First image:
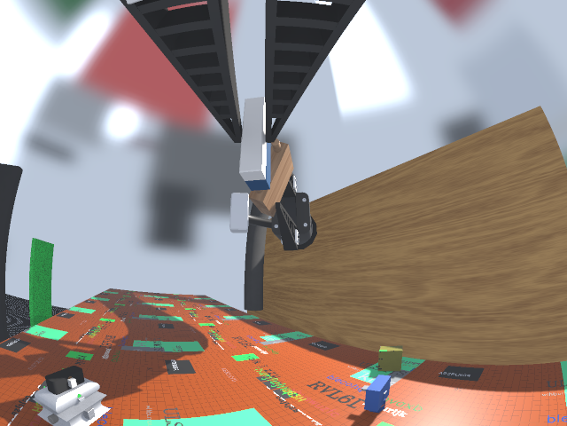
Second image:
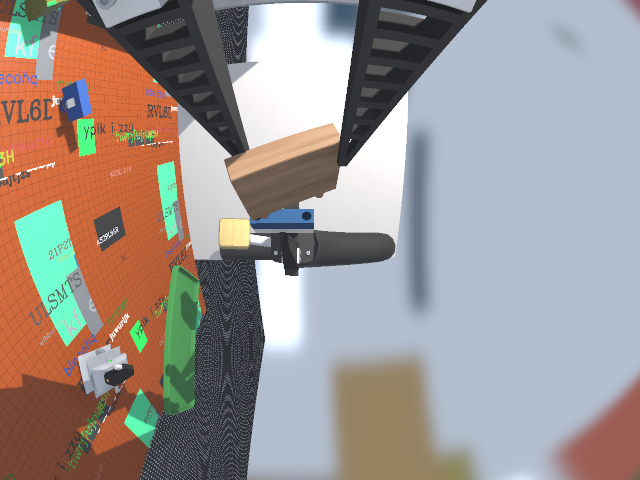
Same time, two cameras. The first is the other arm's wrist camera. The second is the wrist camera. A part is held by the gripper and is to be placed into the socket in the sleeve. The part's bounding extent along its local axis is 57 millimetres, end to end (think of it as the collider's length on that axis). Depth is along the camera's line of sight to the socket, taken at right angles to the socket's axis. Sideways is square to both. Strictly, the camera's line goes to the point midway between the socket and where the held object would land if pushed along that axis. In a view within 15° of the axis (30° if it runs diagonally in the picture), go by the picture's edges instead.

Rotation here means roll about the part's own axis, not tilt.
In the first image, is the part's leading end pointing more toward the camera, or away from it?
toward

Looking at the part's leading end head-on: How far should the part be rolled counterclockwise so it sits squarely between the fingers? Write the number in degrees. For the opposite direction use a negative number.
+23

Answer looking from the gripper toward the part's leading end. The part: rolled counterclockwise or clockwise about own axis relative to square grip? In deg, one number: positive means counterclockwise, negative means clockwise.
+23

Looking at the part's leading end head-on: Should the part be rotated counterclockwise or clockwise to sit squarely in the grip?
counterclockwise
